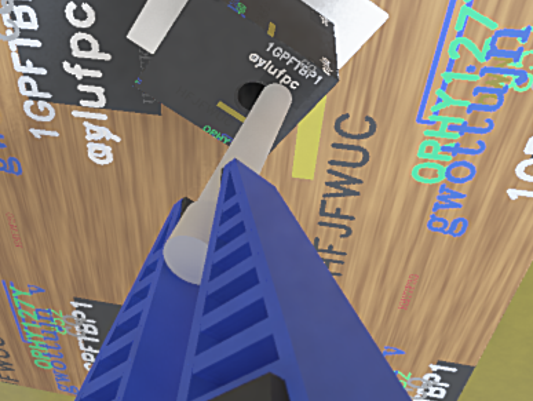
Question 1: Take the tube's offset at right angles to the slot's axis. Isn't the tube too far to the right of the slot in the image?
Yes

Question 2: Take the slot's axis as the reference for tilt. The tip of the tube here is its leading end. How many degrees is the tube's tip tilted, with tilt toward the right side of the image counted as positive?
9°

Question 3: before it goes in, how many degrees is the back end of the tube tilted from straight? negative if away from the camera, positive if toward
+4°

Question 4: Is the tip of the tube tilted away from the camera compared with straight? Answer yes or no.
yes

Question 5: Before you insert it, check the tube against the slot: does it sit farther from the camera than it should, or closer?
Closer
